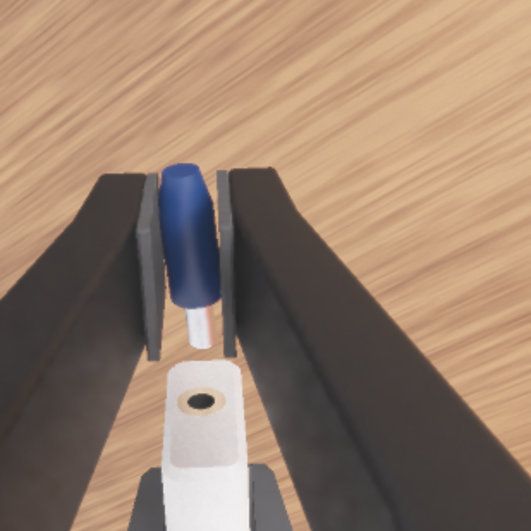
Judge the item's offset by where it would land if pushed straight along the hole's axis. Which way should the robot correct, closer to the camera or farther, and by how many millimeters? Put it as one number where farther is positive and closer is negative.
+7 mm

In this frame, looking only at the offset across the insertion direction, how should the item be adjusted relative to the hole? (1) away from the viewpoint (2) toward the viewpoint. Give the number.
1

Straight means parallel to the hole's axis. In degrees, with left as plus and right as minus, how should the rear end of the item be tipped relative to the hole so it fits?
-4°

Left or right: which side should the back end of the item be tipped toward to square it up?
Right

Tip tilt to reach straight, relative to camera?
3° toward the camera.

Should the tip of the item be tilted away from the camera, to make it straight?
No

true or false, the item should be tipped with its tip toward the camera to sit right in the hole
true

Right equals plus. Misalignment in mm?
1 mm

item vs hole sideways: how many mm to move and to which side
1 mm, left

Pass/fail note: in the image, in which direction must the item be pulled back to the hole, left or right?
Left
